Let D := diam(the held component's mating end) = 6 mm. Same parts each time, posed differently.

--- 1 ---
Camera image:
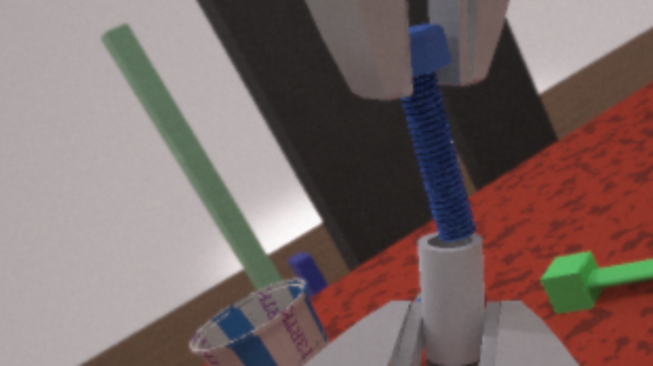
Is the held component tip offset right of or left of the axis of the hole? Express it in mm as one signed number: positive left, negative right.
-1
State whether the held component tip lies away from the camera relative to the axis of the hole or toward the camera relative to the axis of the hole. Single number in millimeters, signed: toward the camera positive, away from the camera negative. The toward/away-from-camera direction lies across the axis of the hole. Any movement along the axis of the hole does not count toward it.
-1
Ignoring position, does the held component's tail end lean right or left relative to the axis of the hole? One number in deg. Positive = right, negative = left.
-11
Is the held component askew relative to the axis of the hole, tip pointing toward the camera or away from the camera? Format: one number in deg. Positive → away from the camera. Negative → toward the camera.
2

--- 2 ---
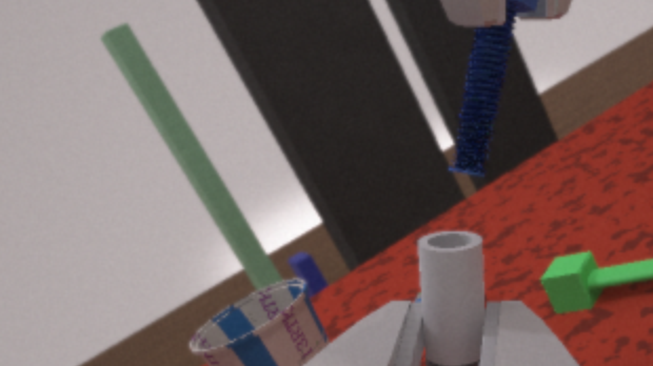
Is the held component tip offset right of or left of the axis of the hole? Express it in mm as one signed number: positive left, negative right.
-3
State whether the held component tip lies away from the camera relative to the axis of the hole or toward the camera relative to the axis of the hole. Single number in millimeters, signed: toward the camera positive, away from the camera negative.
-1
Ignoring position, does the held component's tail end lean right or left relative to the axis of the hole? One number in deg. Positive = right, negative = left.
13
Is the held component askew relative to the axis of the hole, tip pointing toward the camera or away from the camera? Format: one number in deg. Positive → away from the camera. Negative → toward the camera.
-13

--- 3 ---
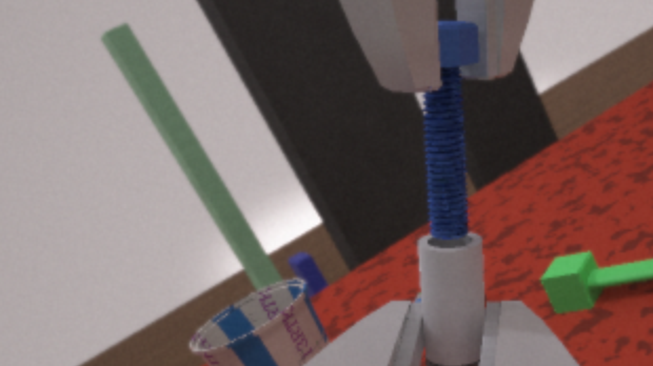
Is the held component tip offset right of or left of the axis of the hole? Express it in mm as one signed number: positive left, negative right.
0
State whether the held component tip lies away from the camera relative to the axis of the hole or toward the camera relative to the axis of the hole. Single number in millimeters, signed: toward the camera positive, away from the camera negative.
0
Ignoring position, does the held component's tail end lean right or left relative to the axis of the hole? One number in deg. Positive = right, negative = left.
0
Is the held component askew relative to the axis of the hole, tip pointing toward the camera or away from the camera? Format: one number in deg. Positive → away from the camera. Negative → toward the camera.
0

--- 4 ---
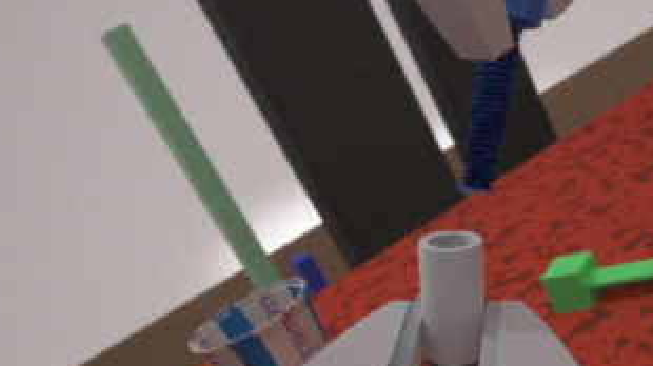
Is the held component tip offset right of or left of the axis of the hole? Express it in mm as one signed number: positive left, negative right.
-4
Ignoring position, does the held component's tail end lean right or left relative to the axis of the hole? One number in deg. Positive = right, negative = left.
12
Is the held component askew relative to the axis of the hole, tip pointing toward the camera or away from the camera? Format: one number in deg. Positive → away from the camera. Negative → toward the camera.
-14

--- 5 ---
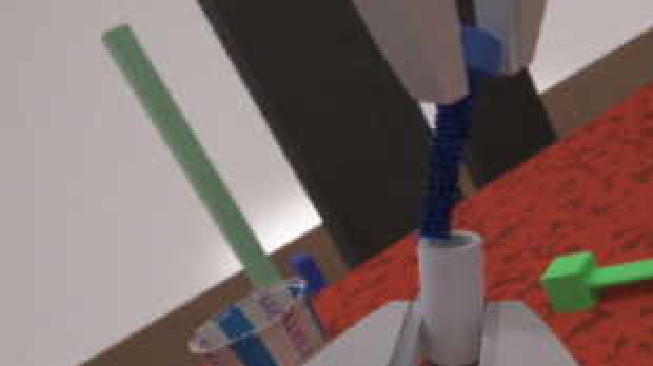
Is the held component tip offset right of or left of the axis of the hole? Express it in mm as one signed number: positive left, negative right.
2
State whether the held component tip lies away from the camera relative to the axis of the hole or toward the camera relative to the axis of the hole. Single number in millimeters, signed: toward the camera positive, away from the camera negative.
2
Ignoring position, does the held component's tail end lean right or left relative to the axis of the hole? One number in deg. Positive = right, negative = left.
12
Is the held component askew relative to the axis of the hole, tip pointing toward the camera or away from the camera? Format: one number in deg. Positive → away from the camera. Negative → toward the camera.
-15

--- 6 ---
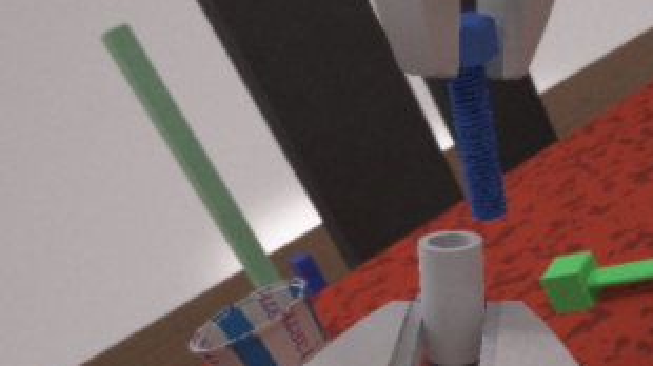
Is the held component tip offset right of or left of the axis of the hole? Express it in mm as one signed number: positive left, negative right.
-6
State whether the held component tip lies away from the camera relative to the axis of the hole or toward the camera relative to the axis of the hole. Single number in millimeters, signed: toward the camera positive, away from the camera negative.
-7
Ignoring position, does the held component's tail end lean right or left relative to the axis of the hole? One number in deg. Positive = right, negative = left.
-7
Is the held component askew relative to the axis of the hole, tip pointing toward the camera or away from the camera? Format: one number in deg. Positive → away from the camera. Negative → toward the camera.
10

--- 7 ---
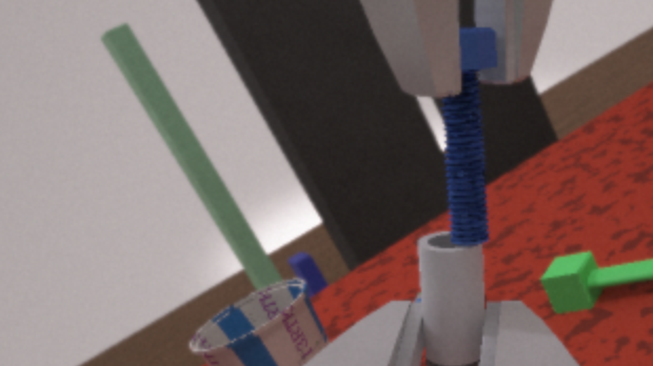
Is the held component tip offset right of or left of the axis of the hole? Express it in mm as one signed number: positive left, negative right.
-3
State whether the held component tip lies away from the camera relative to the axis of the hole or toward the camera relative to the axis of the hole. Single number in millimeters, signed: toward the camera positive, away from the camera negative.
1
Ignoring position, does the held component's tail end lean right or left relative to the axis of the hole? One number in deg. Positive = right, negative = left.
-1
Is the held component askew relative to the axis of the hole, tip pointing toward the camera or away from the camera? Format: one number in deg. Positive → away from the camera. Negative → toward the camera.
-4

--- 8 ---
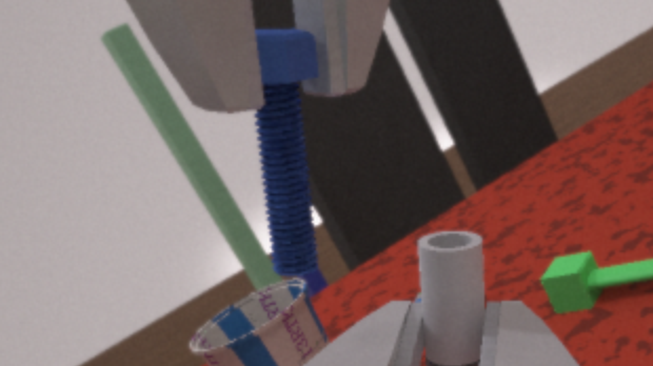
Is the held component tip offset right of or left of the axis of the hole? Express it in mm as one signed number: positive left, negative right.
22
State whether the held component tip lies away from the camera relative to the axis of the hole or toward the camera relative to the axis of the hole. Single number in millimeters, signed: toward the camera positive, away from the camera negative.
10
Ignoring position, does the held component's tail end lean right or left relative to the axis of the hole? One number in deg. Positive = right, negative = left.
0
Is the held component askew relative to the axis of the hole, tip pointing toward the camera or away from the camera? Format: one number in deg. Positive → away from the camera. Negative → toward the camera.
1
